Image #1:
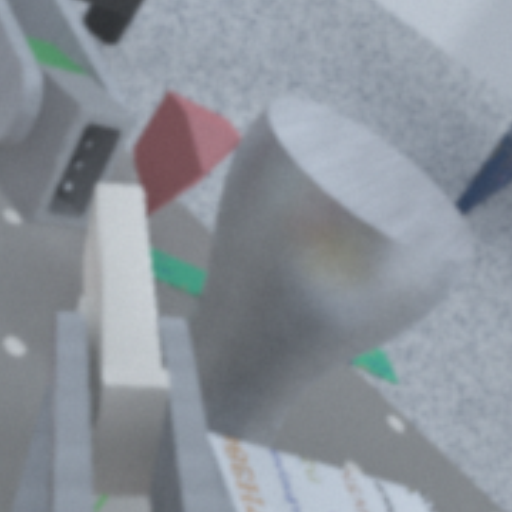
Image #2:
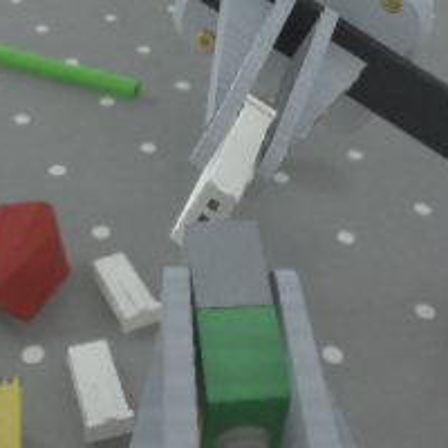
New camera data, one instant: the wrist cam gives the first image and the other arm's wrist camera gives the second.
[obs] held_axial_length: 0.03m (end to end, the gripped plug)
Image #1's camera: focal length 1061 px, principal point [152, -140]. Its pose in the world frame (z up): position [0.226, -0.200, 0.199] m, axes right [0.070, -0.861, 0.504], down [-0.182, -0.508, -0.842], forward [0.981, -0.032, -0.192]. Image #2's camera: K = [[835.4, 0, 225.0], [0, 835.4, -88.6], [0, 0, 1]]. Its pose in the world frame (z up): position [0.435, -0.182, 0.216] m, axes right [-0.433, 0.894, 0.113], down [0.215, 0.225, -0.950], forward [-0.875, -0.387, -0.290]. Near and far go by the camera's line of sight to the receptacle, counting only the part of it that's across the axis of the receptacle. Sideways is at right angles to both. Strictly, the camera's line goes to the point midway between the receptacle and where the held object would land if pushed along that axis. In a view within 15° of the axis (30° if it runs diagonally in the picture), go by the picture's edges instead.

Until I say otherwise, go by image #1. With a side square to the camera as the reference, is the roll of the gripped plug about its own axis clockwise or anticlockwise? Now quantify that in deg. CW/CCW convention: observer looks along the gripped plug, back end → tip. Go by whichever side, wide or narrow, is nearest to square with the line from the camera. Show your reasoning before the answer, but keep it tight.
Across its tip, its midline runs from [89, 223] to [135, 226]
Square to the camera, that would run from [88, 227] to [135, 223]
So it's rolled about 11° clockwise
So: clockwise, 11°
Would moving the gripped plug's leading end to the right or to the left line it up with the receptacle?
right
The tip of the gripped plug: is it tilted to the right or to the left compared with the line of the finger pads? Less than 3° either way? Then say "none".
none
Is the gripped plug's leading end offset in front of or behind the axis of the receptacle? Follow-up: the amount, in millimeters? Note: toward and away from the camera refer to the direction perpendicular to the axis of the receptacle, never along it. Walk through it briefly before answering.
Image #1: tip at [112, 225], receptacle at [84, 171]
Image #2: tip at [203, 220], receptacle at [213, 259]
Let g be the gap along the axis, d the offset away from image #1's camera, and s the offset to the right in image #1
s ≈ -2.0 mm
In image #1 it looks 6.7 mm out along the axis: 0.69 g + 0.73 d + 0.01 s = 6.7
In image #2 it looks 5.5 mm out along the axis: 0.79 g - 0.15 d + 0.59 s = 5.5
Solving: g = 8.7 mm, d = 1.0 mm
So: behind, 1.0 mm
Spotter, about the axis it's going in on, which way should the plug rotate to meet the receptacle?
Clockwise
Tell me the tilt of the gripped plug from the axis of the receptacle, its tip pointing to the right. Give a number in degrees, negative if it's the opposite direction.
24
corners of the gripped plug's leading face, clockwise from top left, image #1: [95, 181], [143, 184], [128, 267], [82, 264]
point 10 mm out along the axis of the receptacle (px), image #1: [126, 214]
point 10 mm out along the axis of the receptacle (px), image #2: [204, 201]
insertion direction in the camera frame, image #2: [0.14, 0.49, -0.86]
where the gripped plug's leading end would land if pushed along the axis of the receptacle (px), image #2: [211, 270]
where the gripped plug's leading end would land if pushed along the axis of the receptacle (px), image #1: [77, 187]
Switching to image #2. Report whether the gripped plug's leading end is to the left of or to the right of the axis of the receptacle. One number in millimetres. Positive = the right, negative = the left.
-0.5
